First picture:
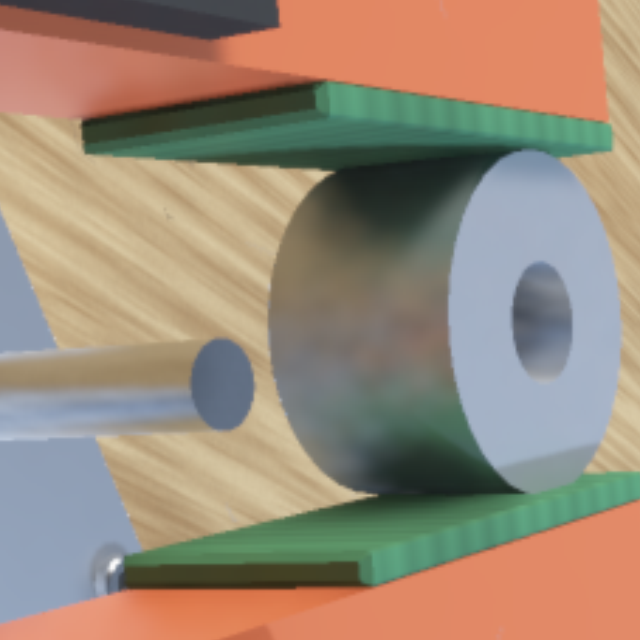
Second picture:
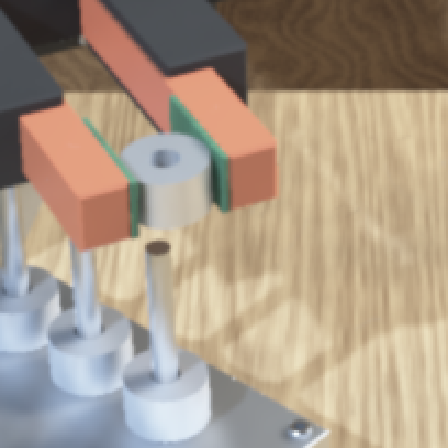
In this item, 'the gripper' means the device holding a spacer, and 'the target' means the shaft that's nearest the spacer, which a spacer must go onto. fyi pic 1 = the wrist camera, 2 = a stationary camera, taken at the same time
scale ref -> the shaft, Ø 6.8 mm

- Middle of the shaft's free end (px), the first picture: (223,384)
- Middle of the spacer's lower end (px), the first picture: (371,329)
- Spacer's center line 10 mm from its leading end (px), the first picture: (496,324)
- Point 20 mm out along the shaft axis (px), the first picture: (459,371)
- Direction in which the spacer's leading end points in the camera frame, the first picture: [-0.92, 0.03, 0.40]
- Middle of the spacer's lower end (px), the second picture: (168,203)
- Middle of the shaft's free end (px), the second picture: (157,247)
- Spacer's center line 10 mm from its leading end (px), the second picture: (165,170)
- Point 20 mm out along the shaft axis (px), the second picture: (154,182)
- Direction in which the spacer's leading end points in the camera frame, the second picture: [0.06, 0.86, 0.51]
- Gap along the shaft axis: 12.9 mm
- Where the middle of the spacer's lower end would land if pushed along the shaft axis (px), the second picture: (170,245)
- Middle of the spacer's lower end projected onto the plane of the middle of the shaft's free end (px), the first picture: (224,339)

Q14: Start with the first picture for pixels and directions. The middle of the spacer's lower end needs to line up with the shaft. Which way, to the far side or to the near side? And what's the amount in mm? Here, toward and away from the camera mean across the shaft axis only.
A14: 0.4 mm to the near side

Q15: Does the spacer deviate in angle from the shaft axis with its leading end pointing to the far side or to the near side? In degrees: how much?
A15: 0°

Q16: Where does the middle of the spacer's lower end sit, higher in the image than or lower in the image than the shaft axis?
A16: Higher

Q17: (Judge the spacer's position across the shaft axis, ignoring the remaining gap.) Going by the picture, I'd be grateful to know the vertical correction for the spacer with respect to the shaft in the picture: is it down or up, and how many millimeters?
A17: Down, 3.2 mm

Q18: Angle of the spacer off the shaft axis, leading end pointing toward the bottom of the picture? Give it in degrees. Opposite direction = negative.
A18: -1
